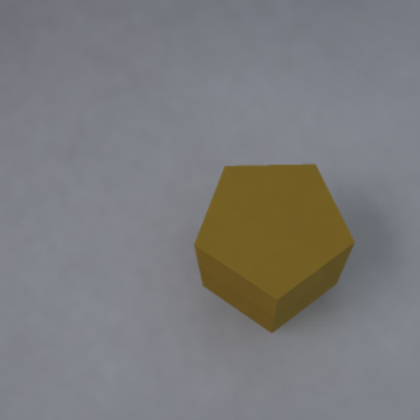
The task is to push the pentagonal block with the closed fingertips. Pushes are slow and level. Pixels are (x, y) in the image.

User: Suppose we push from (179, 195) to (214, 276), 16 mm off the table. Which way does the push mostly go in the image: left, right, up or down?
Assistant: down

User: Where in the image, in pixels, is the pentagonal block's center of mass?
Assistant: (270, 244)

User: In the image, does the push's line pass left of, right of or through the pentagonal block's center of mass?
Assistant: Left of it

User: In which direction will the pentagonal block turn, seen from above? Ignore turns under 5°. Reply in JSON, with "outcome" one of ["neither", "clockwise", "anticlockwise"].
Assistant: {"outcome": "anticlockwise"}
